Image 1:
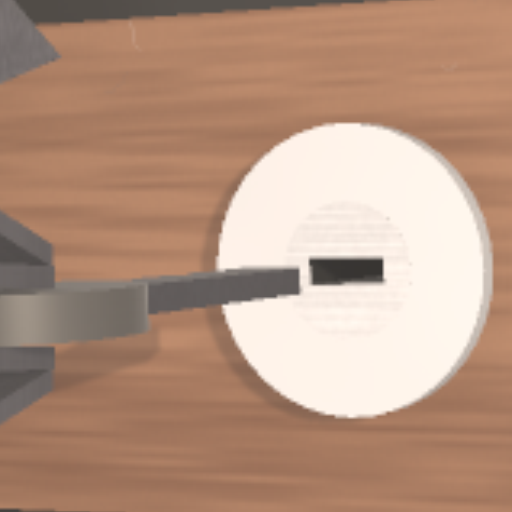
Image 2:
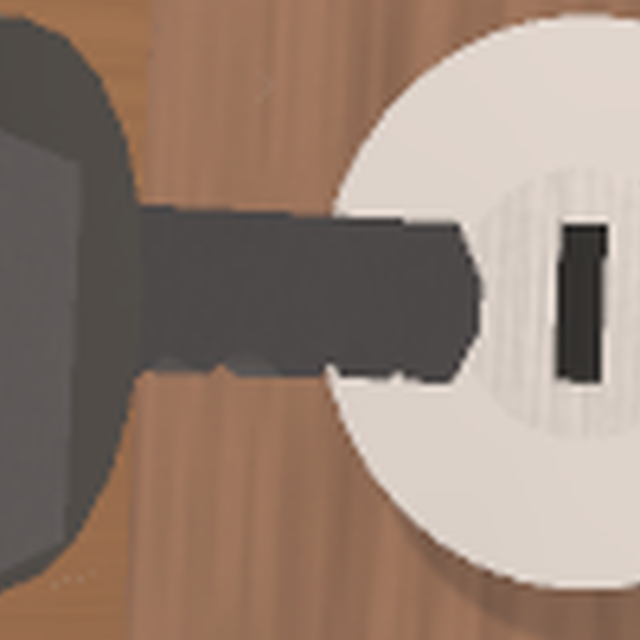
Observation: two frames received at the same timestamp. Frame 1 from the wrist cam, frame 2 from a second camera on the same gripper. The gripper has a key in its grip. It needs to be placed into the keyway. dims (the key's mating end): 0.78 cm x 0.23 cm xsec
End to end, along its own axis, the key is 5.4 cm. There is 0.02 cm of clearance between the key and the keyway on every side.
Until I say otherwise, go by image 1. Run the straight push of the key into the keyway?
Yes. It's lined up and straight, so guide it straight in.
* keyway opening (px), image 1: (346, 271)
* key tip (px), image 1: (276, 279)
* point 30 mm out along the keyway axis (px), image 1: (198, 288)
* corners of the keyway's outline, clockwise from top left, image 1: (309, 258), (383, 257), (384, 284), (310, 284)
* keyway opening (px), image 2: (580, 303)
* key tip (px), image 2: (458, 305)
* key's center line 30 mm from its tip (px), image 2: (147, 304)
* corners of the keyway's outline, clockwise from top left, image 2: (560, 222), (608, 224), (600, 384), (552, 381)
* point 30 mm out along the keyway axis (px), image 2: (319, 304)
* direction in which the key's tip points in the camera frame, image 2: [0.31, -0.01, 0.95]
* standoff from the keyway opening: 15.3 mm
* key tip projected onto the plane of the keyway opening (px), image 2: (581, 304)
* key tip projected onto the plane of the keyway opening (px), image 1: (346, 271)
